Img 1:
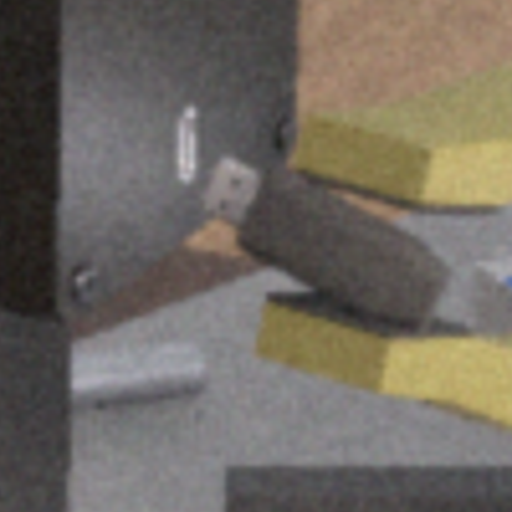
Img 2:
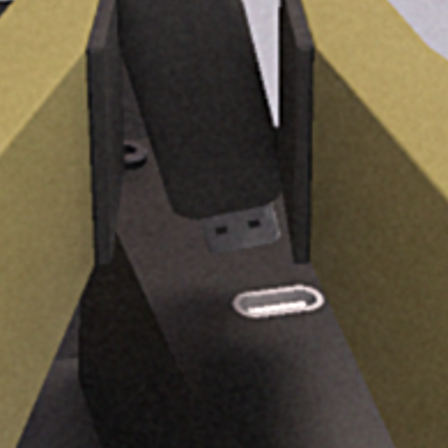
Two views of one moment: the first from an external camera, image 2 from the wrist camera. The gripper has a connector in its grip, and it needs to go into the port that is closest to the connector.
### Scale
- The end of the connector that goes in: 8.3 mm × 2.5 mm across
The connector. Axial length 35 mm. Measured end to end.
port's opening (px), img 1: [187, 145]
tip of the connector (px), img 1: [211, 182]
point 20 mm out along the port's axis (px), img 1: [321, 171]
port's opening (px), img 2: [278, 301]
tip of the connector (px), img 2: [243, 242]
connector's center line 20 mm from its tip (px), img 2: [201, 95]
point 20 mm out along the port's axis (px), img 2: [295, 142]
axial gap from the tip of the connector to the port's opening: 5.5 mm
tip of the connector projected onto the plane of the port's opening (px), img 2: [240, 283]
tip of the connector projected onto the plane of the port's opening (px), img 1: [174, 175]

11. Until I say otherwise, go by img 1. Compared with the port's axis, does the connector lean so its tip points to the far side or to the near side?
near side

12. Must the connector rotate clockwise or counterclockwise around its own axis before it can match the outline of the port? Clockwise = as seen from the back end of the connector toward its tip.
counterclockwise

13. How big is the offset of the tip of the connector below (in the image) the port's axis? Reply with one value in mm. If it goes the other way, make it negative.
4.4

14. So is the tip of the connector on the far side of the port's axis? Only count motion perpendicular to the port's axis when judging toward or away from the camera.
no

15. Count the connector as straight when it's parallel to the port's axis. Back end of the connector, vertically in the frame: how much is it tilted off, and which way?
16.5°, down

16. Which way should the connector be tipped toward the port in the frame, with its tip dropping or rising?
dropping
